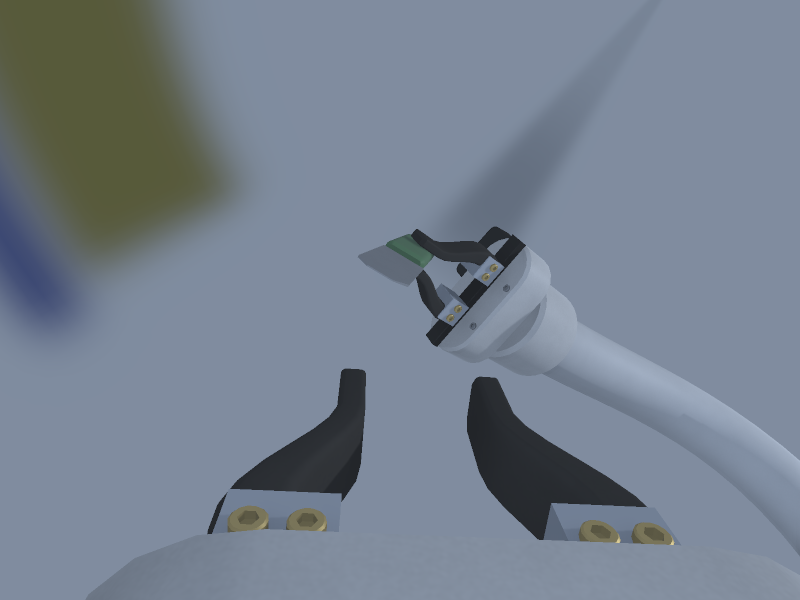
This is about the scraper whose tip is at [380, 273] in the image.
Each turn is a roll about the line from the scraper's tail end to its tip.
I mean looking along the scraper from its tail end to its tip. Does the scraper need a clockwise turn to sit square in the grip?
no

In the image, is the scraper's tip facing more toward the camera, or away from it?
toward

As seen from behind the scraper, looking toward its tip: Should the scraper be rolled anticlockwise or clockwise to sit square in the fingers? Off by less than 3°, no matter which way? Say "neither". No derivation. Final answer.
anticlockwise
